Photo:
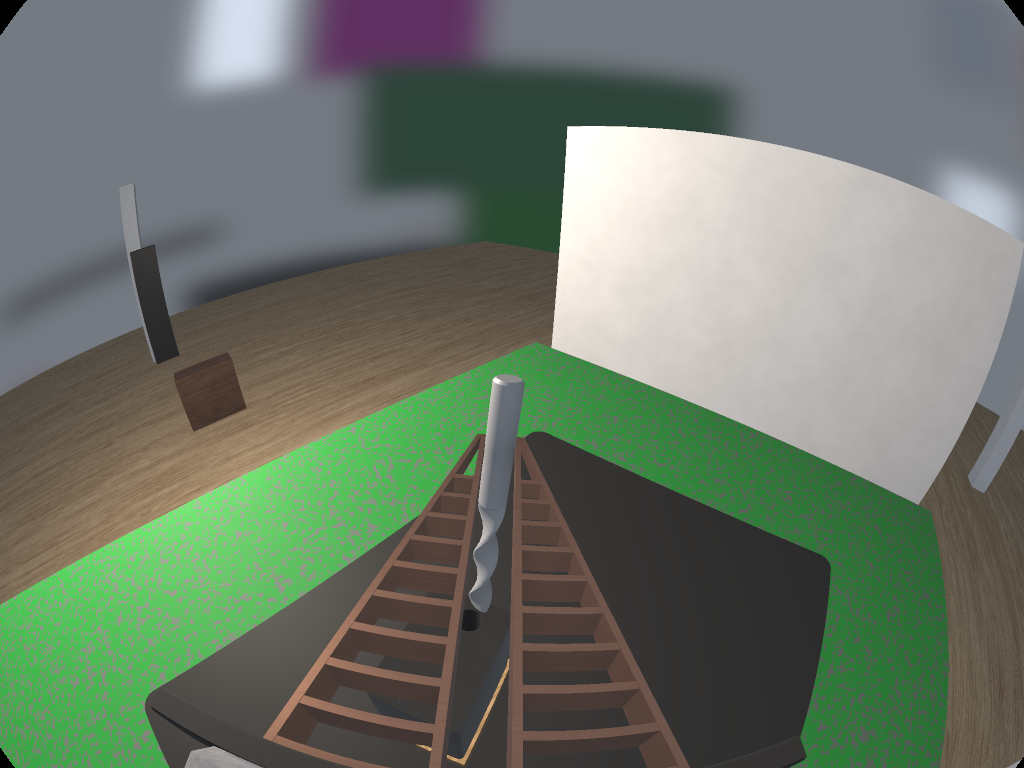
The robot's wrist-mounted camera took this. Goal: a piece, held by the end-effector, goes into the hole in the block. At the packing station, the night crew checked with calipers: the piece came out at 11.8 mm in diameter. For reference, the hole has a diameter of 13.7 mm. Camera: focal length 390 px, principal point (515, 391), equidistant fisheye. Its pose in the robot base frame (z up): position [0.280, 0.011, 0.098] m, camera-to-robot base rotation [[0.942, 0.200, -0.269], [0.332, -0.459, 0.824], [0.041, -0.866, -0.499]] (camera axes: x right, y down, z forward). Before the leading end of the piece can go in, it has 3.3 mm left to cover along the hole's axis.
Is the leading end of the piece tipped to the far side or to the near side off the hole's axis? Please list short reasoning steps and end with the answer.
Leading end at (479, 605)
50 mm back along its center line: (488, 535)
If it were straight, that would be at (480, 541)
The difference has a component of 6.8 px to the far side
At about 1.61 px/mm, that's 6.8 / 1.61 = 4.2 mm
Its tail end leans asin(4.2 / 50) = 5° that way, so its leading end points to the near side
So: Near side
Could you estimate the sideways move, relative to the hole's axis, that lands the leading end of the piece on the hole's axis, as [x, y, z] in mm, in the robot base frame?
[-1.7, -9.1, 1.0]
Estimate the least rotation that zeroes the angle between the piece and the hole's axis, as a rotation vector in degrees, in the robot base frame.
[6, -2, 0]
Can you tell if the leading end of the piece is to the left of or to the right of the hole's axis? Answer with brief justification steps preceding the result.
Leading end at (479, 605), hole at (468, 620)
Gap along the axis ≈ 3.3 mm
Pushed straight in, it lands at (478, 608)
Its miss has a component of 9.9 px right
Scale that way ≈ 1.94 px/mm
Offset = 9.9 / 1.94 = 5.1 mm
So: Right
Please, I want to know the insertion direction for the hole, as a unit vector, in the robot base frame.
[0.00, -0.11, -0.99]
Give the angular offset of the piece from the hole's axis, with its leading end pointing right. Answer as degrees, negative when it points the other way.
-4
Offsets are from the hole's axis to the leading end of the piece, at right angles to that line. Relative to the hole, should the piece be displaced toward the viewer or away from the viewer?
Toward the viewer
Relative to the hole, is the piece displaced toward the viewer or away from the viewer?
Away from the viewer
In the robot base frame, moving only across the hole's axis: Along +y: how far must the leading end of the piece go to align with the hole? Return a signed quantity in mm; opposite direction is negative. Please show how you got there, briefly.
Move right ≈ -5.1 mm, along [0.92, 0.39, -0.04]
Move to the far side ≈ -7.8 mm, along [-0.39, 0.92, -0.10]
y: -5.1 × 0.39 + -7.8 × 0.92 = -9.2 mm
So: -9.2
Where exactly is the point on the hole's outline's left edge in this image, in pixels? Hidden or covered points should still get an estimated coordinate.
(455, 619)
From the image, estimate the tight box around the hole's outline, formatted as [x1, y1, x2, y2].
[455, 609, 482, 631]
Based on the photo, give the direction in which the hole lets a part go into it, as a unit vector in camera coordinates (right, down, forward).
[-0.08, 0.91, 0.41]
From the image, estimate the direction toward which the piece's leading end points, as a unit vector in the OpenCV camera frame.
[-0.14, 0.94, 0.32]
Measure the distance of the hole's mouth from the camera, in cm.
21.0 cm
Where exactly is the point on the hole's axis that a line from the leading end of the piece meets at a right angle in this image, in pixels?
(468, 616)
